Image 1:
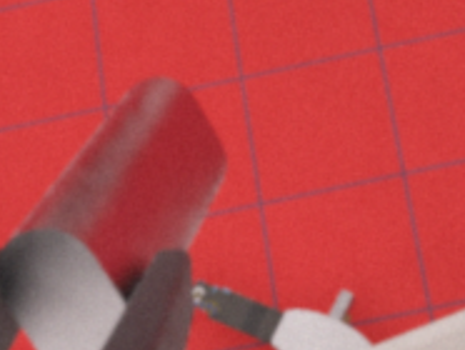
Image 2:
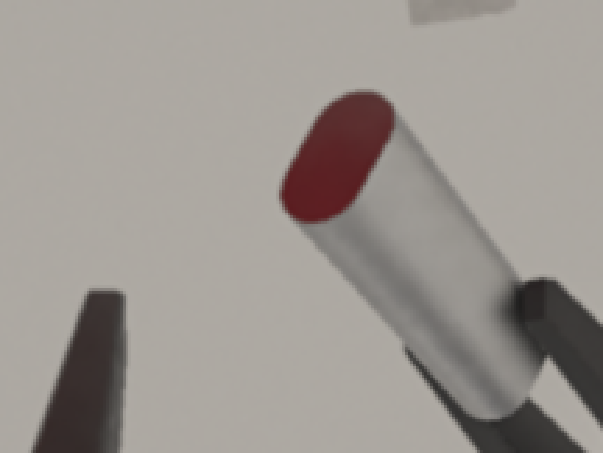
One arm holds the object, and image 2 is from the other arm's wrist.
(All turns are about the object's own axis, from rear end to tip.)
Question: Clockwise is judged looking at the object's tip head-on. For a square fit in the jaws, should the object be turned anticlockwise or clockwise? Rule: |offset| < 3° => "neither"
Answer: anticlockwise
